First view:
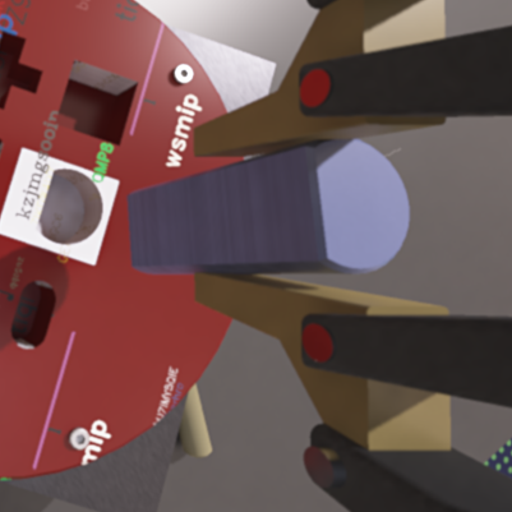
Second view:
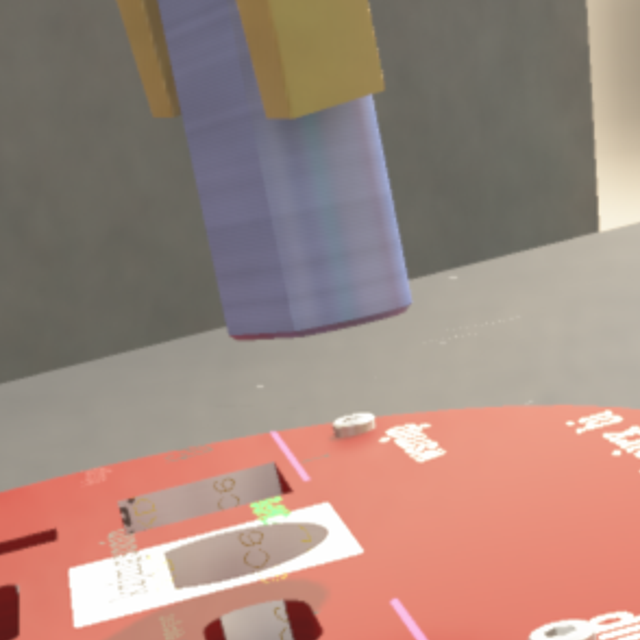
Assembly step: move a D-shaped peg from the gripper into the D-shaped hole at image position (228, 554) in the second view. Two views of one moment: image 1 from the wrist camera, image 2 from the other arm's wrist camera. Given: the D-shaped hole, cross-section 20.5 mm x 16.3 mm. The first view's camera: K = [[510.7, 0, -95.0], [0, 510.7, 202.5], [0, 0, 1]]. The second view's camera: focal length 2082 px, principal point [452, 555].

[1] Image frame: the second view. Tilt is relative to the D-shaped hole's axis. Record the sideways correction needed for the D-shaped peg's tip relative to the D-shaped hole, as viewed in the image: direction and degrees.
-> Right, 2°

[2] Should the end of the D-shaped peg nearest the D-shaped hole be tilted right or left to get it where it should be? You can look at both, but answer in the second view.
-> right

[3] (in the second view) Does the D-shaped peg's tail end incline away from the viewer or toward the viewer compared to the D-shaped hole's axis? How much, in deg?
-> away, 5°

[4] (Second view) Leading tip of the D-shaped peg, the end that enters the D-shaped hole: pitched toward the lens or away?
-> Toward the lens

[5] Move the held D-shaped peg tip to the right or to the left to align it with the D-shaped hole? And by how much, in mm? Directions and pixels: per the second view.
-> left, 13.2 mm

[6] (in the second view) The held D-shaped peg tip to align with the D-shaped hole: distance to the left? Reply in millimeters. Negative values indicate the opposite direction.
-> 13.2

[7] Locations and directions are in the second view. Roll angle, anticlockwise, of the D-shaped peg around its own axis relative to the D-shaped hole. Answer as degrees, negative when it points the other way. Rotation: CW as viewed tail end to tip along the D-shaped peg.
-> 18

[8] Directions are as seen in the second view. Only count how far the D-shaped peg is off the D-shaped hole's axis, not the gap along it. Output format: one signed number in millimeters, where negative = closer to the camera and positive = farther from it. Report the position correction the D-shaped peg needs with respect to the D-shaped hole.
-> 2.0
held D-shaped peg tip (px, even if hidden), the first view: [150, 231]
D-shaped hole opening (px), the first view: [66, 206]
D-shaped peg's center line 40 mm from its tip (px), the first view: [312, 208]
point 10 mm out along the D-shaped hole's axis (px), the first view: [81, 203]
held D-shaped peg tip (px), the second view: [314, 329]
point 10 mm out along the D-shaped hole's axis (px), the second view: [203, 457]
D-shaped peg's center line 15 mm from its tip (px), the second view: [282, 172]
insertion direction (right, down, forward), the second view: [0.21, 0.94, 0.26]
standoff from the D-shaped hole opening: 20.1 mm
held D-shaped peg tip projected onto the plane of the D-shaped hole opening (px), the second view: [360, 527]
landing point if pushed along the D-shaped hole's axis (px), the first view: [108, 232]
